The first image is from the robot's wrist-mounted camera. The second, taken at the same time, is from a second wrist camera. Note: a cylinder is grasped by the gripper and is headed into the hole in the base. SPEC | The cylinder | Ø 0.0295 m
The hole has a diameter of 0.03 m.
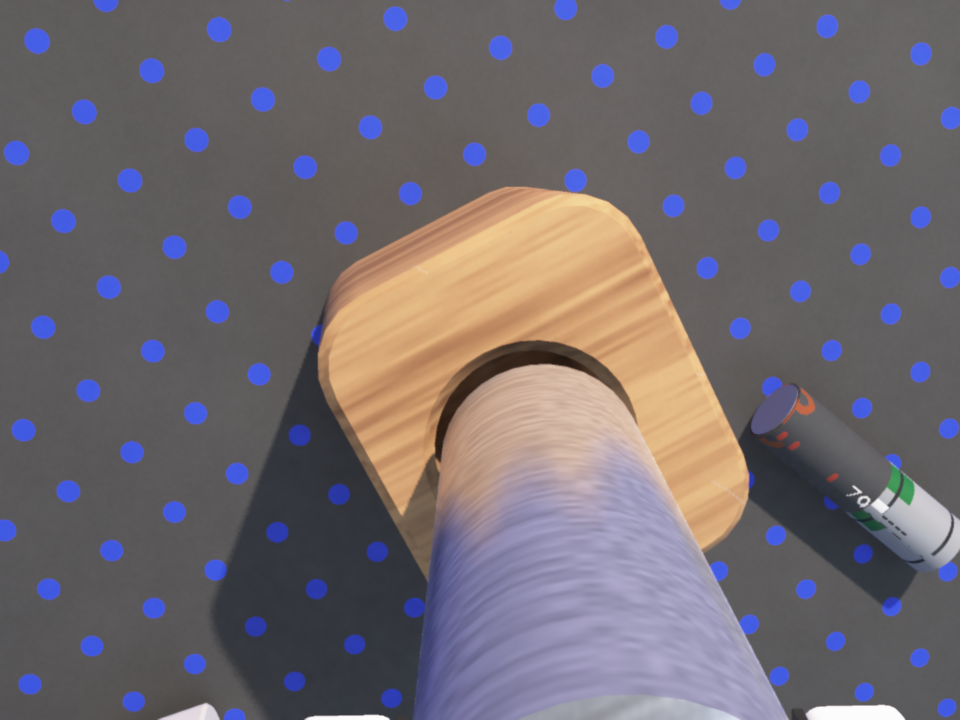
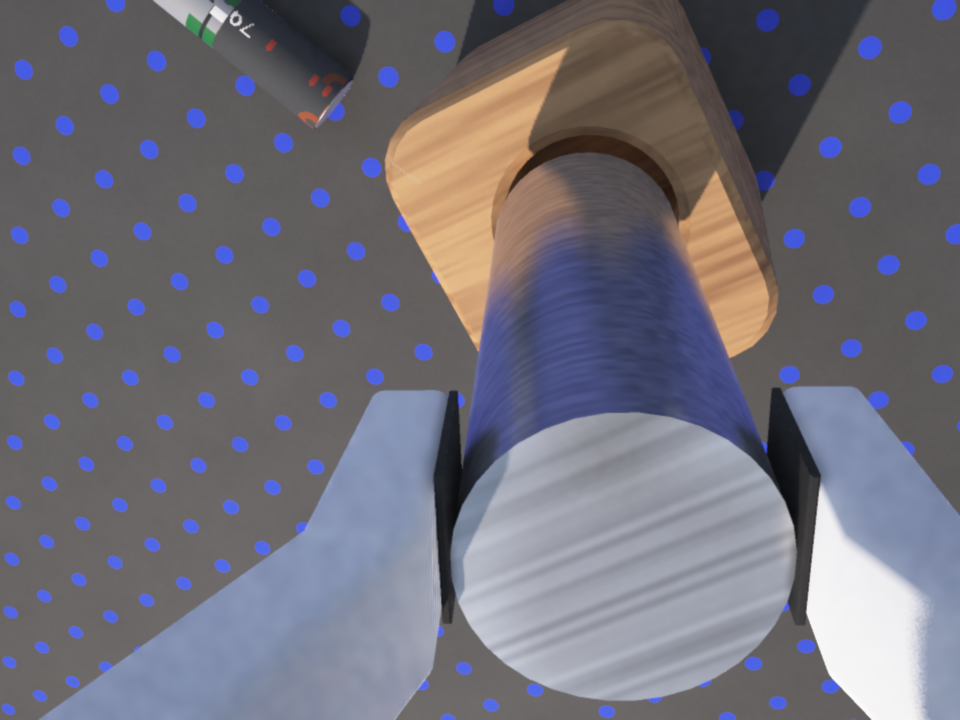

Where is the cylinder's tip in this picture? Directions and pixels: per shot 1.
[542, 462]
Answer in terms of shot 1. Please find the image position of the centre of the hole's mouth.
[532, 448]
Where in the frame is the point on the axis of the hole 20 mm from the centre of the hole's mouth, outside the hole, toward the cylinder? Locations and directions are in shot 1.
[557, 486]
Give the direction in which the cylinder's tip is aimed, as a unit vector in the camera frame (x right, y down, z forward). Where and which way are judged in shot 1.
[0.00, -0.22, 0.98]
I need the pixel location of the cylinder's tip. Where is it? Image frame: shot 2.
[585, 242]
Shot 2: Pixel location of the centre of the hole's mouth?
[589, 225]
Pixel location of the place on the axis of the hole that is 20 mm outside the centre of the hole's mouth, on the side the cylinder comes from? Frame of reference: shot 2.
[578, 268]
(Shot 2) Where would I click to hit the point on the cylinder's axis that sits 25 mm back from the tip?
[591, 296]
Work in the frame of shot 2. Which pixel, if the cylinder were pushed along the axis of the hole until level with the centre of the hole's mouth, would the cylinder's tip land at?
[589, 225]
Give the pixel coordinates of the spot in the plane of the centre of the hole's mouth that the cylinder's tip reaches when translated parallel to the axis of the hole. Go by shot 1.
[532, 447]
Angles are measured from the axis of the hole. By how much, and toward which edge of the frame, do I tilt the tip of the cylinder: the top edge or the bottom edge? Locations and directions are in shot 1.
2.4° toward the bottom edge
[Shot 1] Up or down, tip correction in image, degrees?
Down 2.4°
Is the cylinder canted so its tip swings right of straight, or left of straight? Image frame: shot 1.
Right
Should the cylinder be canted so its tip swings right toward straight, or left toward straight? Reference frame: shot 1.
Left
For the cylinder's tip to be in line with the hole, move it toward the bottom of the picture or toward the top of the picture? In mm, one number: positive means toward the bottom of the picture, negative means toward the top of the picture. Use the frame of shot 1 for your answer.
0.1
